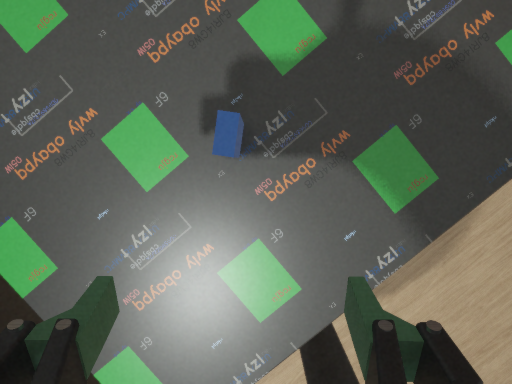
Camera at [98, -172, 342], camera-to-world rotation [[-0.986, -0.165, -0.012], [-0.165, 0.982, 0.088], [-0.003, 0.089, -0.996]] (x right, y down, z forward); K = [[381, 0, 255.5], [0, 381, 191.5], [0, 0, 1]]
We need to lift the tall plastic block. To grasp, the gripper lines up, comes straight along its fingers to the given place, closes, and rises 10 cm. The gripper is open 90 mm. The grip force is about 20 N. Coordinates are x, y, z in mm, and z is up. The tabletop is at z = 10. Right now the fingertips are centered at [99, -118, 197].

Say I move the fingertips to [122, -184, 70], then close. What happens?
It's held firmly, and lifts cleanly.

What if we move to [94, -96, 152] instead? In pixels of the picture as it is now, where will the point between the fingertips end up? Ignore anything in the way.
[239, 305]

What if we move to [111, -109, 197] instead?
[198, 310]

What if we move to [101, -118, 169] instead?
[229, 272]
